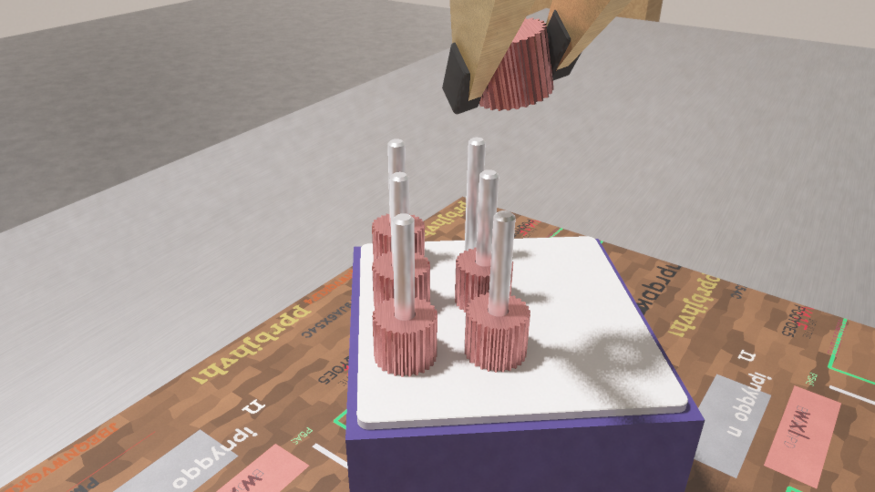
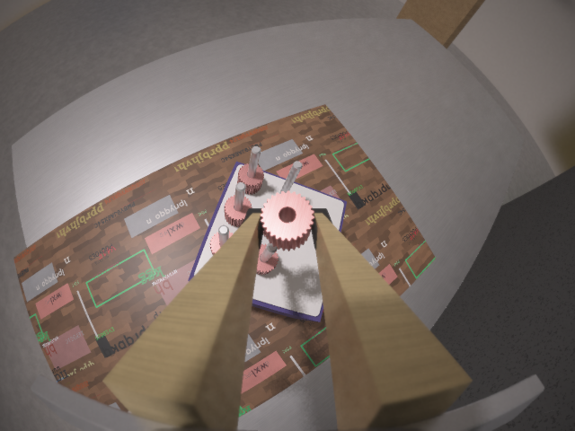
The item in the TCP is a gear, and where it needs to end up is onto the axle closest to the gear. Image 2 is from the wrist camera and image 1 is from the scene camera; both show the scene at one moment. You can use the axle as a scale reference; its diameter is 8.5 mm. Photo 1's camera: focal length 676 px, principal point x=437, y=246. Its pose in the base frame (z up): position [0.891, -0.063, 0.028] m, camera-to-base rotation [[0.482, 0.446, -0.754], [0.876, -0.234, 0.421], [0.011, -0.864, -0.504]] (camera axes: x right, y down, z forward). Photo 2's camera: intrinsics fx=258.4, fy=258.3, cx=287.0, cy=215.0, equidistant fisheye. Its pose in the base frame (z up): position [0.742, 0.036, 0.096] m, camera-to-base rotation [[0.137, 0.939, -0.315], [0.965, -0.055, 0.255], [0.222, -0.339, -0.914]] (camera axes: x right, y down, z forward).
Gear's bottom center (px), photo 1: x=514, y=94
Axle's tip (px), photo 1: x=504, y=214
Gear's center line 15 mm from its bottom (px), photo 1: x=508, y=52
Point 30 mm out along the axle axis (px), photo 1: x=509, y=140
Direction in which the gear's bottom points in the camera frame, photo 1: [0.20, 0.81, 0.55]
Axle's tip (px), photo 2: x=272, y=246
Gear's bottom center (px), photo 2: x=287, y=228
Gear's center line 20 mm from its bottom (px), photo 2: x=287, y=216
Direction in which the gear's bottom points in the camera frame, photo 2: [0.00, 0.37, 0.93]
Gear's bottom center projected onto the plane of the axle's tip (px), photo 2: x=273, y=246
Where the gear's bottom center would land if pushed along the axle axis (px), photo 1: x=506, y=213
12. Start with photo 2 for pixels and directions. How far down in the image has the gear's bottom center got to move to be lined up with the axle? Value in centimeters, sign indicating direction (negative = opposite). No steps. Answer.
0.00
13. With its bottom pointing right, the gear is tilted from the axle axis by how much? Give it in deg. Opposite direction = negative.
13
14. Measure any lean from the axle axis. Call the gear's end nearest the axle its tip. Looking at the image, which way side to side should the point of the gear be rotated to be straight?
Left
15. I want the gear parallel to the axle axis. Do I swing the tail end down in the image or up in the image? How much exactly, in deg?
Down, 1°
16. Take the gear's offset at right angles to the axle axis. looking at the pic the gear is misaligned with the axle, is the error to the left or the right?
to the right
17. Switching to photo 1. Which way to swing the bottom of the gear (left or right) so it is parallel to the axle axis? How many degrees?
Left, 12°
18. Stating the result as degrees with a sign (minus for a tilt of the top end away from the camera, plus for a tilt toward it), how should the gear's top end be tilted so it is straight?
-5°
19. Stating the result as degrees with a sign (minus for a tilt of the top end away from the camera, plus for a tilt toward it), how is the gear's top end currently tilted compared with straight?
+5°
